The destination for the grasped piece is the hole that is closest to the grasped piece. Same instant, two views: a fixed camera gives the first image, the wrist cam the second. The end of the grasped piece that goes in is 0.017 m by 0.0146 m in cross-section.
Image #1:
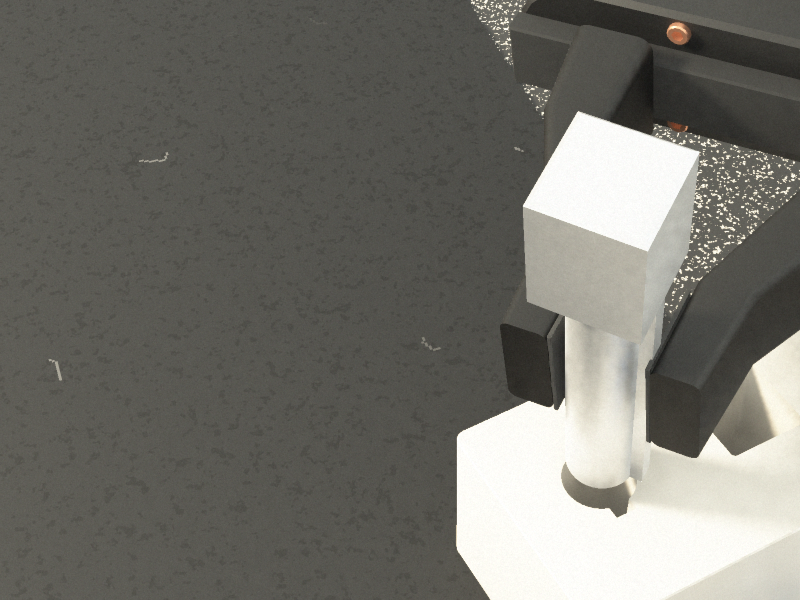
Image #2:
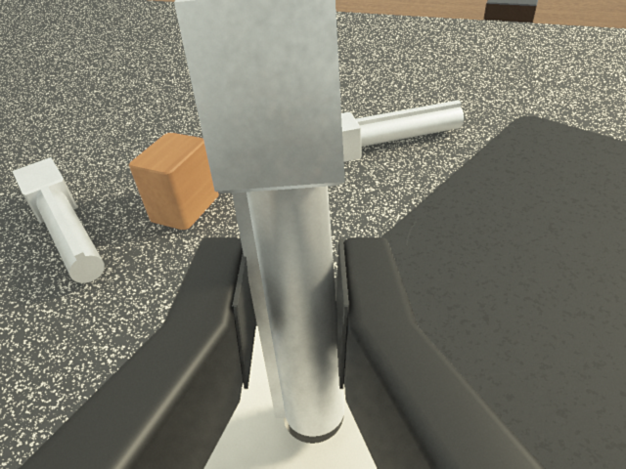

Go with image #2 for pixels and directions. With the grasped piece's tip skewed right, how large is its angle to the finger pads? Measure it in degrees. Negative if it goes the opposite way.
5
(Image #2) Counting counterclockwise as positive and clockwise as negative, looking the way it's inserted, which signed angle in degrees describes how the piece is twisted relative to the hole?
33°
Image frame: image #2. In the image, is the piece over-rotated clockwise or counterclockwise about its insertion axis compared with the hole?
counterclockwise
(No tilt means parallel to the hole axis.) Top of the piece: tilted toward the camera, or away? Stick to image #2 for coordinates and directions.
Away
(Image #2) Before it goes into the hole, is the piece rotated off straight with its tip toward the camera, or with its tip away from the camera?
It's rotated with its tip toward the camera.
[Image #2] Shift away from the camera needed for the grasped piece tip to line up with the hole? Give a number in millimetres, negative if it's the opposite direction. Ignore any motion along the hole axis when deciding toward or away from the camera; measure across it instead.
1.8
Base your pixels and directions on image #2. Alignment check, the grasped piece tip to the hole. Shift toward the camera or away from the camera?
away
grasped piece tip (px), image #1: (601, 456)
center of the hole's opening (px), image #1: (598, 477)
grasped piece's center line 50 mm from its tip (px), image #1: (606, 326)
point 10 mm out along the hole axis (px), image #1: (602, 448)
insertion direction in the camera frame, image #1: [0.03, 0.68, 0.74]
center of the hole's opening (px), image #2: (313, 413)
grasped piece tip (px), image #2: (314, 409)
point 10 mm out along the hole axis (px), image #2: (310, 392)
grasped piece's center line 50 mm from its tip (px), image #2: (293, 239)
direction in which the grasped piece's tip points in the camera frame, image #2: [0.08, 0.85, 0.52]
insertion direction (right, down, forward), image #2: [0.07, 0.75, 0.66]
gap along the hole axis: 4.9 mm
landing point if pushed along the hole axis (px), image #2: (315, 419)
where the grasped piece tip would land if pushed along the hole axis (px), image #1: (599, 470)
